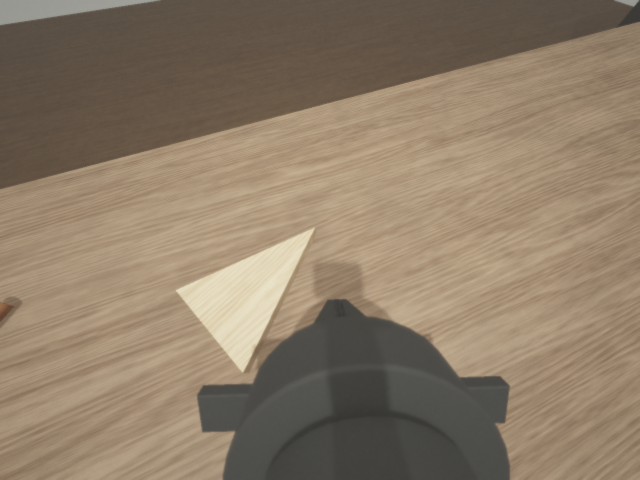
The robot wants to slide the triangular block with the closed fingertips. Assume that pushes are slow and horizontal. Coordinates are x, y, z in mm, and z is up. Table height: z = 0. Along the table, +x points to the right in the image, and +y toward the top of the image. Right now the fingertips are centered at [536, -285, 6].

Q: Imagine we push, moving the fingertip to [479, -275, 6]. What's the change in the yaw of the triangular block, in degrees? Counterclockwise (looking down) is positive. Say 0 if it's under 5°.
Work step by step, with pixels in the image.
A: The push goes from [337, 308] to [258, 295].
In the image, it goes mostly left.
The center of mass is at [250, 292].
The push's line passes through the center of mass.
Pushing left, through the center of mass, slides it with almost no turn.
Answer: 0

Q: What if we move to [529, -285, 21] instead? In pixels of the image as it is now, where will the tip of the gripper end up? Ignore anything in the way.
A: [326, 303]

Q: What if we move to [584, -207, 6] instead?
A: [388, 218]
